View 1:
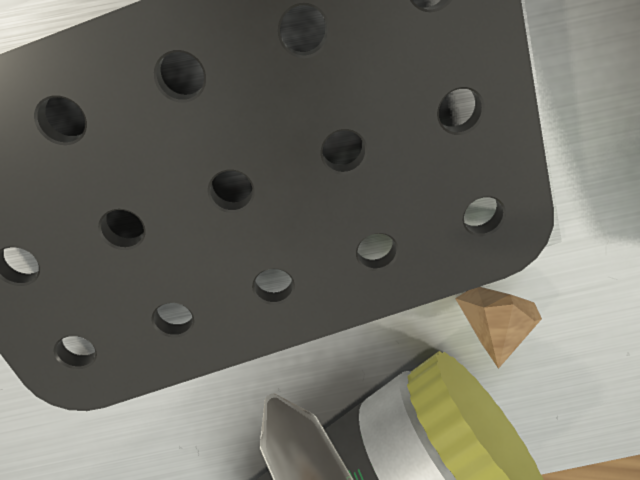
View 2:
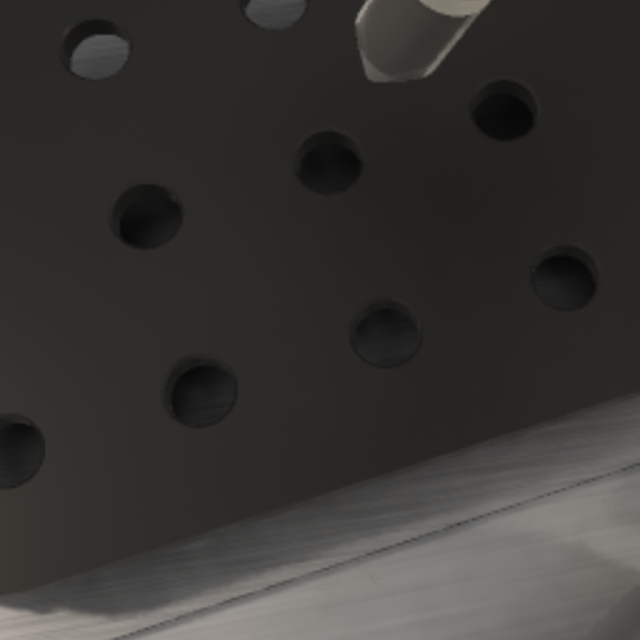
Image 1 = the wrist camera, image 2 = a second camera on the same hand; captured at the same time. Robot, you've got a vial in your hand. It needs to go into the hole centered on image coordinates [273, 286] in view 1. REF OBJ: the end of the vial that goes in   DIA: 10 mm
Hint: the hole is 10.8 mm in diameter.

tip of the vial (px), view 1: (271, 399)
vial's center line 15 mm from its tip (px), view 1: (304, 463)
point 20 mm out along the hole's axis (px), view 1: (273, 329)
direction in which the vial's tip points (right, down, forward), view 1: [-0.40, -0.41, 0.82]
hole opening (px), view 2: (386, 332)
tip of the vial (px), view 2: (375, 72)
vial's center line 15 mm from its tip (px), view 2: (418, 10)
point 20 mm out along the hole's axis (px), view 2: (383, 296)
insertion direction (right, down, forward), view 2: [-0.06, 0.21, 0.98]
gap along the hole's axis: 61.0 mm
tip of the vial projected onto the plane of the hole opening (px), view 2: (387, 243)
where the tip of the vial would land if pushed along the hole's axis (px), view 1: (271, 239)
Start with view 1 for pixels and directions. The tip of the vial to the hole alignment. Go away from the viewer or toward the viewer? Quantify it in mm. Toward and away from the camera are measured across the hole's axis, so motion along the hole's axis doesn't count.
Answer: away, 14.7 mm
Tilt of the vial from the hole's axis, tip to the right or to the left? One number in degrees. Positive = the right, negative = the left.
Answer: -19
